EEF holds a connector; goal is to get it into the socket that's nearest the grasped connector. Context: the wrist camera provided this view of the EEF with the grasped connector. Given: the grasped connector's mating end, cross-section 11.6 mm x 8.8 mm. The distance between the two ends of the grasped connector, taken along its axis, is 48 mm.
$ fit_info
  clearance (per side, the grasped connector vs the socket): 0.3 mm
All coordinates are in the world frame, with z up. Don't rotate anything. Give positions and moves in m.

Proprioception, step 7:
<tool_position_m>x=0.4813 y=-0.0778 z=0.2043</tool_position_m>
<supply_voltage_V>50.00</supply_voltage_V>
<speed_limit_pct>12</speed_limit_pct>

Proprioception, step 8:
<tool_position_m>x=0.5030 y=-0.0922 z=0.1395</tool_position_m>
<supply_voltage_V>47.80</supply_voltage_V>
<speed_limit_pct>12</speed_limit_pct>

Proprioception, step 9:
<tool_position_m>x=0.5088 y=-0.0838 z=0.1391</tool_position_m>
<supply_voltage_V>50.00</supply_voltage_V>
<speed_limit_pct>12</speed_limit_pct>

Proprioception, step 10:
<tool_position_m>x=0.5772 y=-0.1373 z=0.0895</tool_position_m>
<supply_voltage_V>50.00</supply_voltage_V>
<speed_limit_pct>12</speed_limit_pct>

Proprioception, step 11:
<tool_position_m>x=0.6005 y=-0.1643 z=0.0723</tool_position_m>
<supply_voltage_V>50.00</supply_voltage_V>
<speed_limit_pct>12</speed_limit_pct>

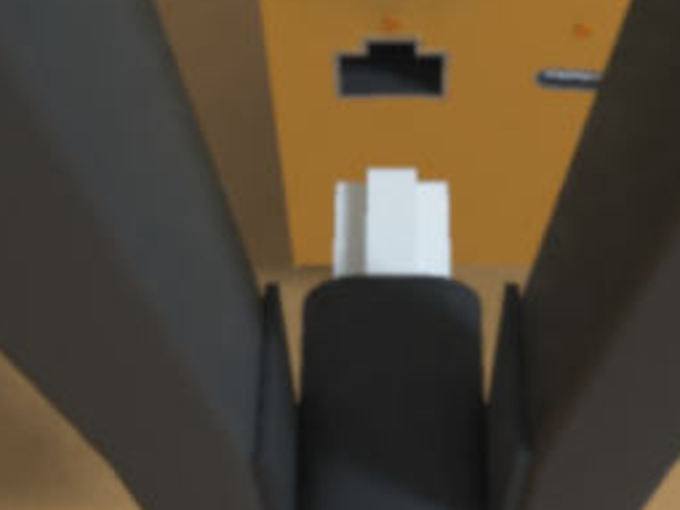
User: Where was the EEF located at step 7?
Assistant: x=0.4813 y=-0.0778 z=0.2043
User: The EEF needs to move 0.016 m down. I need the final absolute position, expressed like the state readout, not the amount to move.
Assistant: x=0.6005 y=-0.1643 z=0.0563
